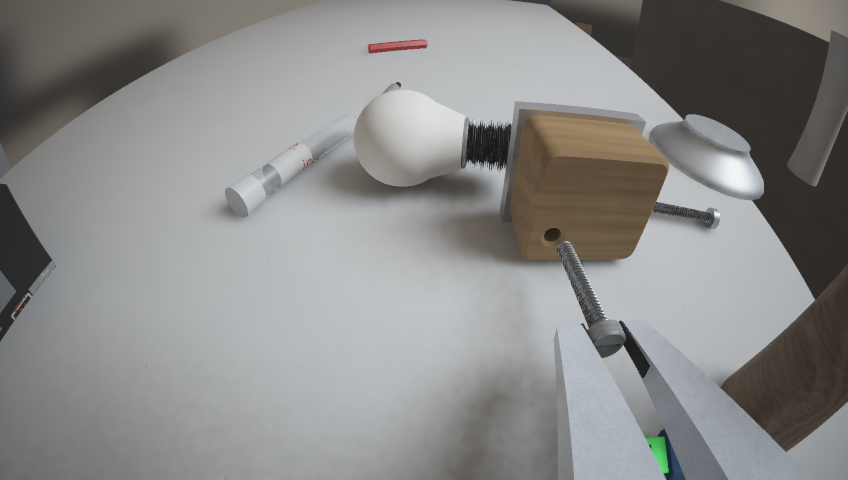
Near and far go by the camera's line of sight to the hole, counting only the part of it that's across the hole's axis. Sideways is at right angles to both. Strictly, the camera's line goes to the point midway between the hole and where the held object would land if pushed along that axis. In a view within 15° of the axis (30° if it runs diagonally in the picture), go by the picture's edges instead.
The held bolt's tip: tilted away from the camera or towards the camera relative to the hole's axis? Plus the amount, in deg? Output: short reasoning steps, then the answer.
Tip at (564, 247)
30 mm back along its center line: (591, 309)
If it were straight, that would be at (589, 316)
The difference has a component of 5.5 px towards the camera
At about 1.79 px/mm, that's 5.5 / 1.79 = 3.1 mm
Its back end leans asin(3.1 / 30) = 6° that way, so its tip points away from the camera
Final answer: Away, 6 degrees

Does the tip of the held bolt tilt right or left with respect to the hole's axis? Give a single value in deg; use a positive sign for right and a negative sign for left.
-3

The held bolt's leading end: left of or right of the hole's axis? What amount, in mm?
Right, 2.4 mm

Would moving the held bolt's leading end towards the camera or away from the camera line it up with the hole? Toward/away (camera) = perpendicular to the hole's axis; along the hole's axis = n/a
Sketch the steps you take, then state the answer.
Tip at (564, 247), hole at (553, 237)
Gap along the axis ≈ 10.2 mm
Pushed straight in, it lands at (556, 228)
Its miss has a component of 6.9 px towards the camera
Scale that way ≈ 1.91 px/mm
Offset = 6.9 / 1.91 = 3.6 mm
Final answer: Away

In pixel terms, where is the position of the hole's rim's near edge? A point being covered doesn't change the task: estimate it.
(550, 231)

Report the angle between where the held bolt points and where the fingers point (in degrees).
9 degrees

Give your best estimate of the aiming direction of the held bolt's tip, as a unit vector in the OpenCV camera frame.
[0.01, -0.58, 0.81]

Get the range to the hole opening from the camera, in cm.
14.3 cm

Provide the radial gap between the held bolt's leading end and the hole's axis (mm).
4.4 mm
